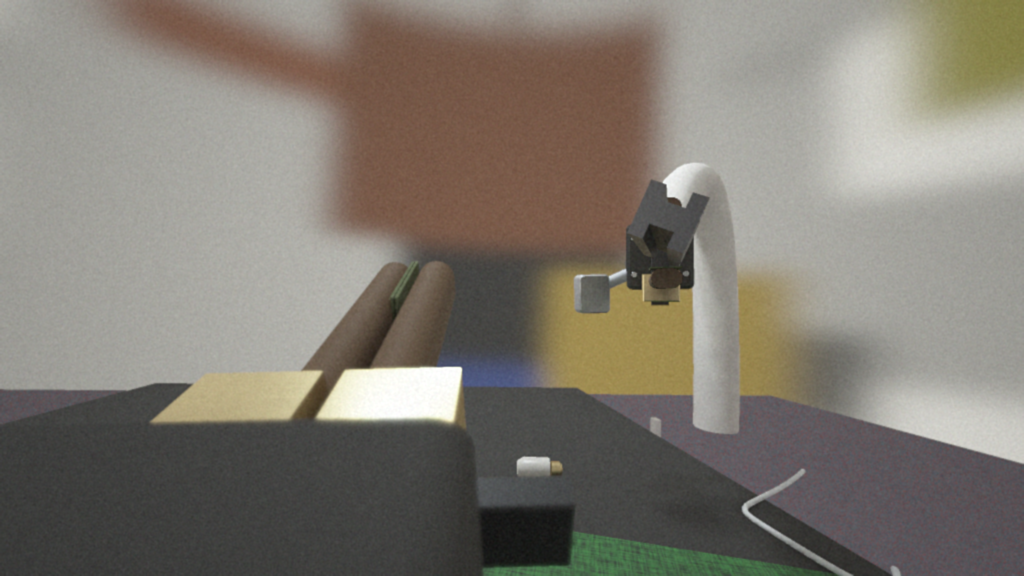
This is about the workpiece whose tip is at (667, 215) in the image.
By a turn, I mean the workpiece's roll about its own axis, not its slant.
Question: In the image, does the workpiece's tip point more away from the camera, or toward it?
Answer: toward
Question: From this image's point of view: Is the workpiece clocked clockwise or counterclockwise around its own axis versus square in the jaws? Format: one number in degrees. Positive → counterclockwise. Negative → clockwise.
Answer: -24
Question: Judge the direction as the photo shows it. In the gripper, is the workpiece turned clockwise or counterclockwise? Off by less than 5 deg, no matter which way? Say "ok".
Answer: clockwise
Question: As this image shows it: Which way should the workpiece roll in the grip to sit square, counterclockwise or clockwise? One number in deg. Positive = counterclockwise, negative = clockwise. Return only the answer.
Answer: +24
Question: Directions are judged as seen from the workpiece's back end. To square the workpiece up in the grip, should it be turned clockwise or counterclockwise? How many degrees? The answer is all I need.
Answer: clockwise, 24 deg
